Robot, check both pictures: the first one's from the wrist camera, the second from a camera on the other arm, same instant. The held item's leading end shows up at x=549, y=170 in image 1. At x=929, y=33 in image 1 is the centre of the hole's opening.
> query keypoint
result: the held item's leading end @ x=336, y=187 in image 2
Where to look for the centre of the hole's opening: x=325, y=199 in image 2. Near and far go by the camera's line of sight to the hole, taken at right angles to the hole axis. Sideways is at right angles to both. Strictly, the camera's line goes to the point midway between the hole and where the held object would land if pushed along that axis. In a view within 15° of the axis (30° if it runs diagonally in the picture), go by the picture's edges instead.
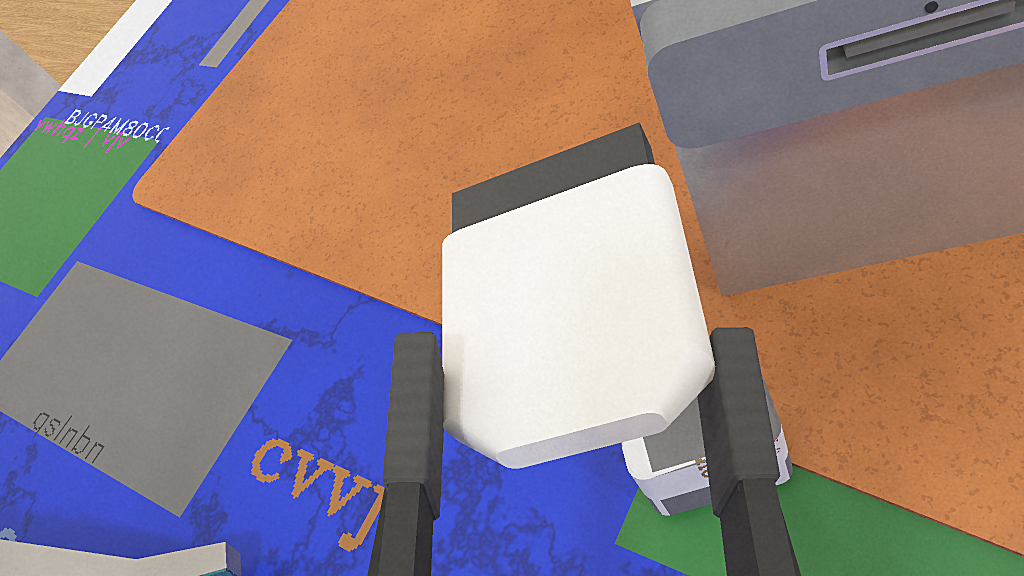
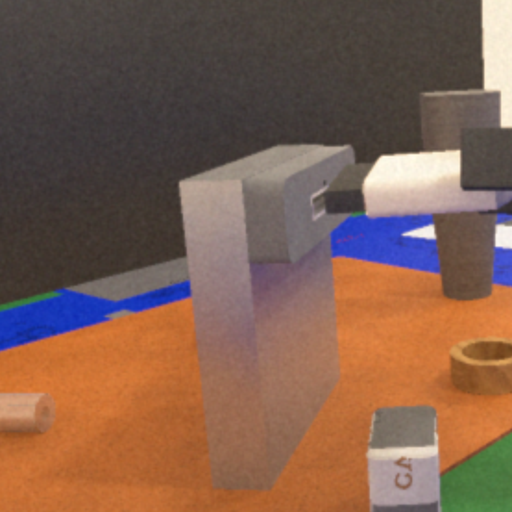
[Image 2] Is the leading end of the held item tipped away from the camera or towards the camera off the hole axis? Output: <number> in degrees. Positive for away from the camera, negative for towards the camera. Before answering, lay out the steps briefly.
If it were straight, the held item would be seen about 76° from end-on
It's seen about 78° from end-on
Its rear end leans 78 - 76 = 2° away from the camera, so its leading end points towards the camera
Answer: -2

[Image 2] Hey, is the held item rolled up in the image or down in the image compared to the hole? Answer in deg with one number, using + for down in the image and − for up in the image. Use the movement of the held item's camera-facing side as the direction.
4

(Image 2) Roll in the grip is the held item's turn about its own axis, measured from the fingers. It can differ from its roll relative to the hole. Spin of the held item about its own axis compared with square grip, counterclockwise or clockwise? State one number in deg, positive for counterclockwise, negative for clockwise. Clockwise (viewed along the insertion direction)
24

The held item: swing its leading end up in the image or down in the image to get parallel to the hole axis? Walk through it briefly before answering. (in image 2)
Leading end at x=336, y=187
30 mm back along its center line: x=445, y=180
If it were straight, that would be at x=445, y=185
The difference has a component of 5.2 px up in the image
At about 3.74 px/mm, that's 5.2 / 3.74 = 1.4 mm
Its rear end leans asin(1.4 / 30) = 3° that way, so its leading end points down in the image
Answer: up

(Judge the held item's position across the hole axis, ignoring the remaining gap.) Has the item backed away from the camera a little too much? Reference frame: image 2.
No

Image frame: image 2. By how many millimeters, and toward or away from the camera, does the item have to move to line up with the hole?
65.7 mm away from the camera.
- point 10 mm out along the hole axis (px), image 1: x=948, y=73
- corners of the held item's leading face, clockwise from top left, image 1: x=451, y=192, x=639, y=121, x=651, y=146, x=468, y=213
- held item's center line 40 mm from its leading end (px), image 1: x=572, y=379
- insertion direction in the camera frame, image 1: [-0.02, -0.82, 0.57]
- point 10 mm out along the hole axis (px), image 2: x=353, y=198
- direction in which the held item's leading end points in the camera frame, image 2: [-0.99, 0.06, 0.10]
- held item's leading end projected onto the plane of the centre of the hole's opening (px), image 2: x=262, y=189
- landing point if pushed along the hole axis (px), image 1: x=544, y=82

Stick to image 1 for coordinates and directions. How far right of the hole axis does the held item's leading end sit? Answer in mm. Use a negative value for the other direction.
-63.7

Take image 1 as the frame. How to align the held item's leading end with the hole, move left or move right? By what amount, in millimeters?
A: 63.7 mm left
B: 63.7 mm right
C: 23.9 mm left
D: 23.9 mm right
B
